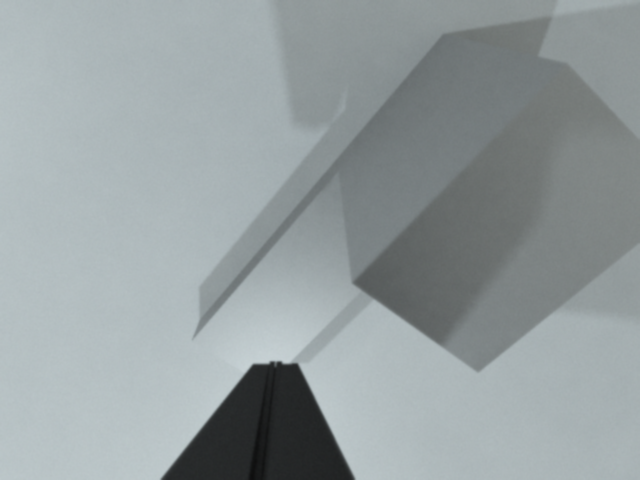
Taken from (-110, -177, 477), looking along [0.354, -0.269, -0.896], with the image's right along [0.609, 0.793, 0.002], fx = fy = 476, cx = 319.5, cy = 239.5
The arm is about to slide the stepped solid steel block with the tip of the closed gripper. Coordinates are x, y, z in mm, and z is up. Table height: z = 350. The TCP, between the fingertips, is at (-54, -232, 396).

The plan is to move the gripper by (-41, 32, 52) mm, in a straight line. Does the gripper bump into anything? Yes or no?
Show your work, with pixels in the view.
Path of the gripper's tip: (277, 391) to (205, 377)
Height above the table: 46 mm to 98 mm
Nothing is in the way.
Answer: No
